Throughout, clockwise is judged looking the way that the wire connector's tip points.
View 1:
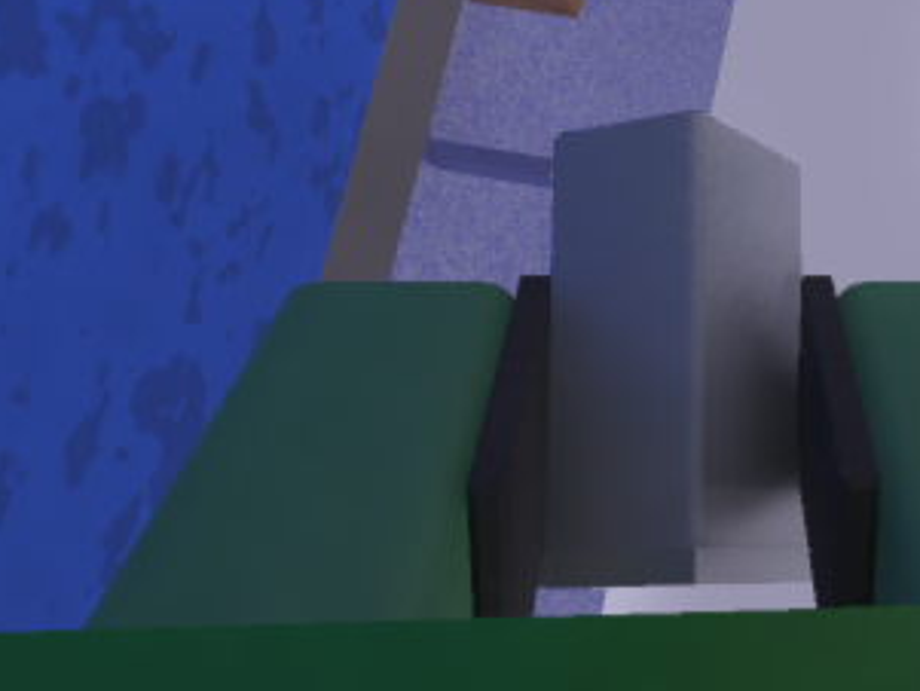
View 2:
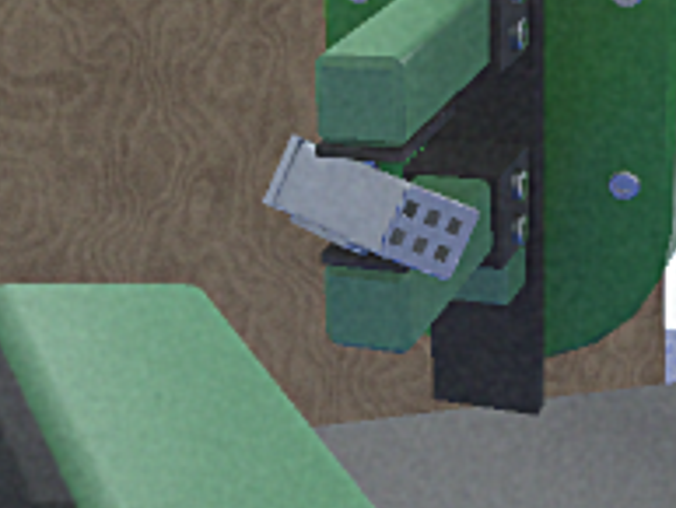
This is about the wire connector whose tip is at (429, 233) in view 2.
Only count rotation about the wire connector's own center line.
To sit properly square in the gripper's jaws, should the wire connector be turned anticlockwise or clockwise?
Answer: clockwise
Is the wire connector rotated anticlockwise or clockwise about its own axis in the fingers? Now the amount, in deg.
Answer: 31° anticlockwise
